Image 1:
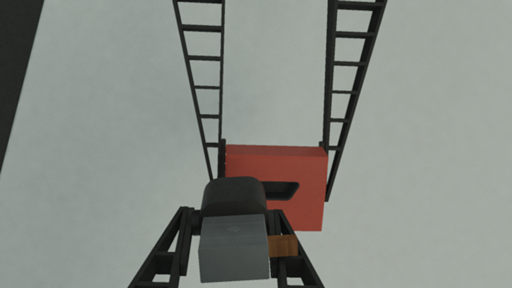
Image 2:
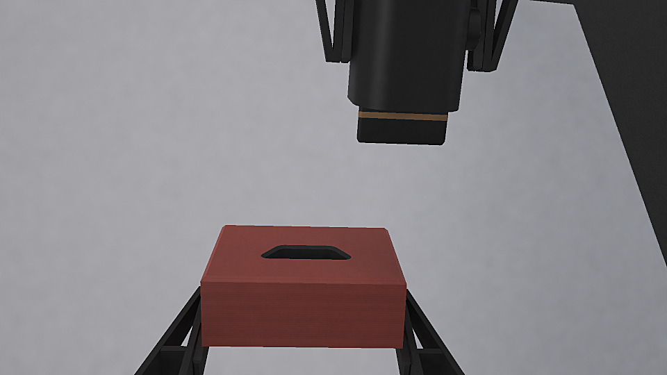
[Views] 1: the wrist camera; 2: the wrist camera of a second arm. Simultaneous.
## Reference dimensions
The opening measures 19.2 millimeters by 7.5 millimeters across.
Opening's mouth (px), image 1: (275, 190)
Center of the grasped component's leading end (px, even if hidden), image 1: (234, 194)
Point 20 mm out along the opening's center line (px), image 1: (280, 210)
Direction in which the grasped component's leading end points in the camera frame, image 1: [-0.04, -0.26, 0.96]
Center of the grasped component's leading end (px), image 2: (397, 140)
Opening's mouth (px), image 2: (306, 252)
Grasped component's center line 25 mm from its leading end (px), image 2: (409, 14)
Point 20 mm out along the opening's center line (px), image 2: (308, 167)
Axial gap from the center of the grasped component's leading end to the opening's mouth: 29 mm
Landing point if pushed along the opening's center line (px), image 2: (390, 269)
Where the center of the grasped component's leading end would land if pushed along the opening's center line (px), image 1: (233, 167)
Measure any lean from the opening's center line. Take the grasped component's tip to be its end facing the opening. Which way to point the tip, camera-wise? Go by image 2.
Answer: Toward the camera.
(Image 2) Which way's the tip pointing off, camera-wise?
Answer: Away from the camera.
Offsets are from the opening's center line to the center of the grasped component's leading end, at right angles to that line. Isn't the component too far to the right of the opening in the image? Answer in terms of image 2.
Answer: Yes
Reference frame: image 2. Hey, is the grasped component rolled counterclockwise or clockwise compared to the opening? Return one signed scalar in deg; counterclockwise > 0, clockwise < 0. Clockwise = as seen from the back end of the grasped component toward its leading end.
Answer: 5
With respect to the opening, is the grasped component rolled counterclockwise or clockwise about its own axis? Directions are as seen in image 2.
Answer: Counterclockwise
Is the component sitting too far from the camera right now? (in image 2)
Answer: No
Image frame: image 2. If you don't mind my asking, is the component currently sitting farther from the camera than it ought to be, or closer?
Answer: closer
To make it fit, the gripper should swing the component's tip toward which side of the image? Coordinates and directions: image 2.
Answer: Right
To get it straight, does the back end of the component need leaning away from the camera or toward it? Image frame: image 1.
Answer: Away from the camera
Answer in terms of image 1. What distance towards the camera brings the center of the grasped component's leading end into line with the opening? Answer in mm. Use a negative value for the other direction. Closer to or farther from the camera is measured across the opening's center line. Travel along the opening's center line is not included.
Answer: -14
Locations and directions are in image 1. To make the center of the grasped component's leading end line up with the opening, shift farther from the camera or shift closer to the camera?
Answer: Farther
